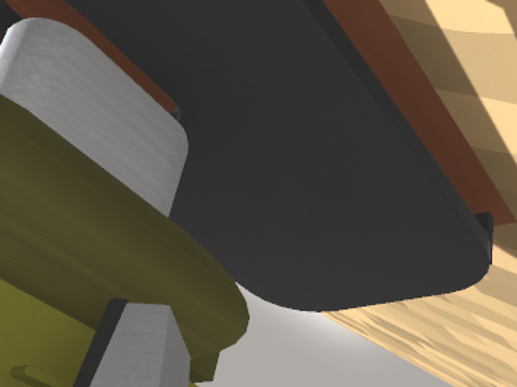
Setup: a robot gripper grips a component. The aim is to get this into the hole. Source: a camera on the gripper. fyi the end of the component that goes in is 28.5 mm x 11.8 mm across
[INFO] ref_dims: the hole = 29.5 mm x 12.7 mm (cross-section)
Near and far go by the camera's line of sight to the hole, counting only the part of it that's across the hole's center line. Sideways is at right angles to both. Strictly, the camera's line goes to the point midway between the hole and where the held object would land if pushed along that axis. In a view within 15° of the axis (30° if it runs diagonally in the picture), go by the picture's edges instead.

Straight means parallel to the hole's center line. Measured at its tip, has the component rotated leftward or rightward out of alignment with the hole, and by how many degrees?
Rightward, 3°

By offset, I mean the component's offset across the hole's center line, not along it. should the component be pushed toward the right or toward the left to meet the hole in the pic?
toward the left
